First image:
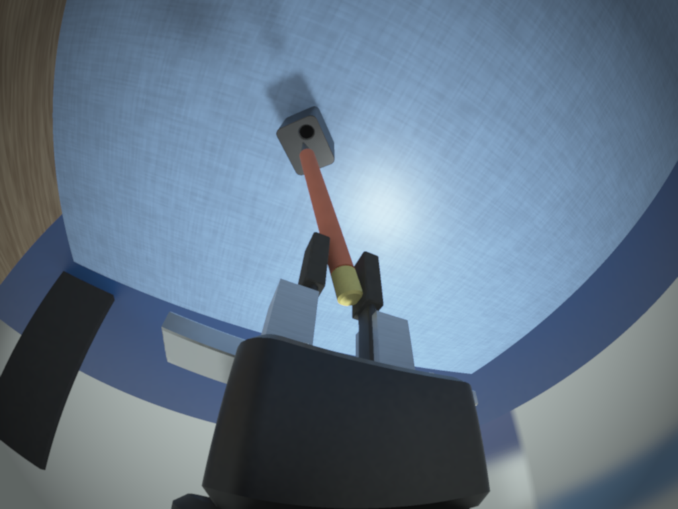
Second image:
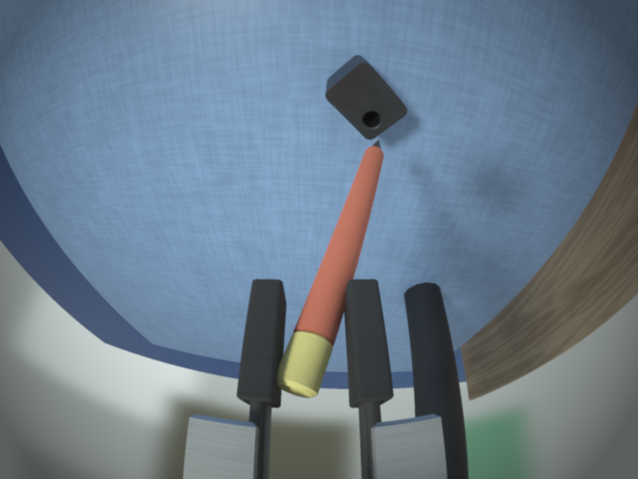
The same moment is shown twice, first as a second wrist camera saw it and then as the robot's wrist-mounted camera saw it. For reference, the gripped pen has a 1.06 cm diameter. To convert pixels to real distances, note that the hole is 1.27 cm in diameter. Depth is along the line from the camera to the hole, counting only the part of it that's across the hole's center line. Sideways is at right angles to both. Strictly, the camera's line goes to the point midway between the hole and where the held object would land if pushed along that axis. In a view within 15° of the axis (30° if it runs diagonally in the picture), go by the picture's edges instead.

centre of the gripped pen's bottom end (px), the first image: (303, 142)
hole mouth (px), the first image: (306, 132)
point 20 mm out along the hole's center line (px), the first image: (304, 138)
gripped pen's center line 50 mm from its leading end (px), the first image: (313, 175)
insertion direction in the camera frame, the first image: [-0.01, -0.65, 0.76]
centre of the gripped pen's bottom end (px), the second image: (378, 140)
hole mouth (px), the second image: (371, 120)
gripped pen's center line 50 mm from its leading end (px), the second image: (366, 180)
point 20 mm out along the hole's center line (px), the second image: (375, 130)
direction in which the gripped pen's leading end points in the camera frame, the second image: [0.30, -0.66, 0.68]
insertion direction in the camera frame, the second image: [0.06, -0.72, 0.69]
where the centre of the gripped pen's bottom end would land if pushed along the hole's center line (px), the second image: (371, 121)
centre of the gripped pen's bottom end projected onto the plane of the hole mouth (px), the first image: (306, 131)

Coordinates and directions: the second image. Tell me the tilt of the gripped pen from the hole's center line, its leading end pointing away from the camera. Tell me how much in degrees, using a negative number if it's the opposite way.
8

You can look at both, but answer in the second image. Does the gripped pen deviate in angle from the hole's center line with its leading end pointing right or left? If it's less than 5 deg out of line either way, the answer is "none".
right

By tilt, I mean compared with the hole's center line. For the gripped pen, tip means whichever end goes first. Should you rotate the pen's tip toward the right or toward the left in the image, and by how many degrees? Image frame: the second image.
Toward the left, 12°

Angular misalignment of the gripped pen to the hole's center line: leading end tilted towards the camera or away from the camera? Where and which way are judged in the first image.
towards
